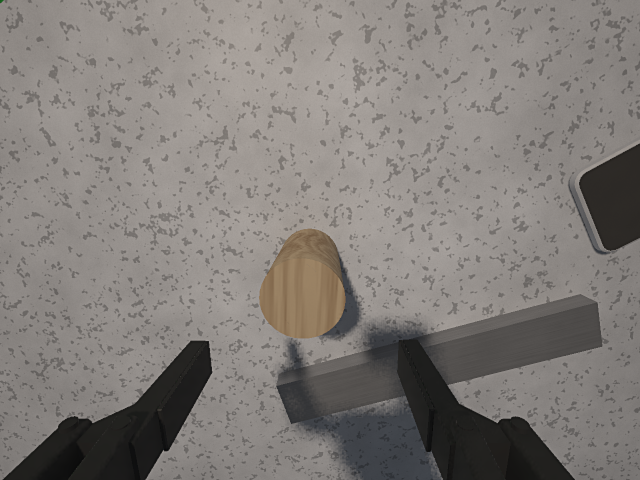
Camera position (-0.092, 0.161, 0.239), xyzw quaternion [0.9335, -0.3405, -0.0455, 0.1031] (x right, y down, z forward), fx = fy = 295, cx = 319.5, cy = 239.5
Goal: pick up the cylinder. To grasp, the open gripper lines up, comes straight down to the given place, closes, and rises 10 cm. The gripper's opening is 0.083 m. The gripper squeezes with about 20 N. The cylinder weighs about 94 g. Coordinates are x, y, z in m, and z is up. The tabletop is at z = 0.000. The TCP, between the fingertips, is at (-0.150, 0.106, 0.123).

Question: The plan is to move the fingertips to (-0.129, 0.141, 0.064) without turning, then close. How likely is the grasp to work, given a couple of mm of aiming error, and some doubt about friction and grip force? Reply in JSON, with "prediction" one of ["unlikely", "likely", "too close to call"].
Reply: {"prediction": "unlikely"}

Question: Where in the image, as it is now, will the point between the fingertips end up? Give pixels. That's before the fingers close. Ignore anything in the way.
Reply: (298, 238)

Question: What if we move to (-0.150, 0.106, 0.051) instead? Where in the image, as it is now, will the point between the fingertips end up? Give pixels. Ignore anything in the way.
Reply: (311, 292)

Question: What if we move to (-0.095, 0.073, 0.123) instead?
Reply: (448, 336)

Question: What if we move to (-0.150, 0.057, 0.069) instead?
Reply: (358, 356)

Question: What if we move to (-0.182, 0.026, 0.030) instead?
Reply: (346, 375)

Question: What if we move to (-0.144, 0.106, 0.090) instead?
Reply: (316, 313)

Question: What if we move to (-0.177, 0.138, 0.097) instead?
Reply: (228, 313)

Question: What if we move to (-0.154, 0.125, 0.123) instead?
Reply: (267, 329)
